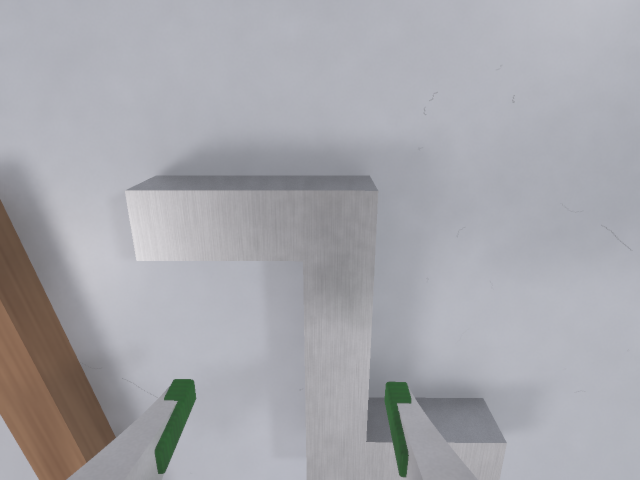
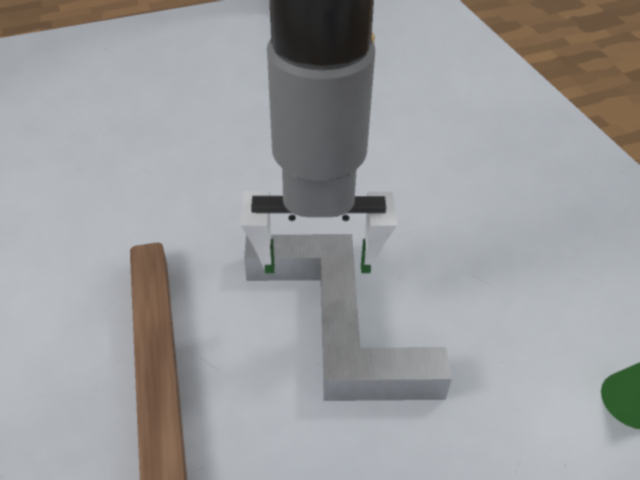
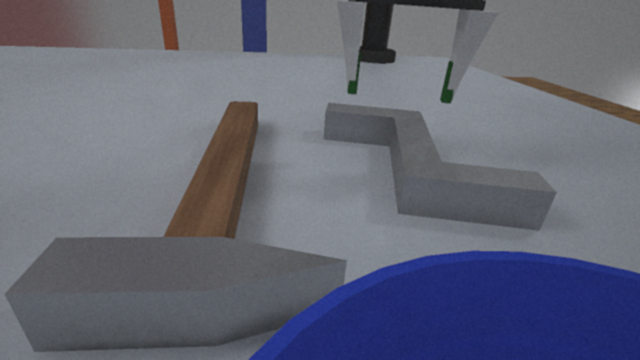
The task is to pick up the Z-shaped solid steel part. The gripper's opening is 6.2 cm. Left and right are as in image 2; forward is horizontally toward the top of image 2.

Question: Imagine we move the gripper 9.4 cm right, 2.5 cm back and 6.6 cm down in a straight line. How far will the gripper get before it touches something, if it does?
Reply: About 4.9 cm
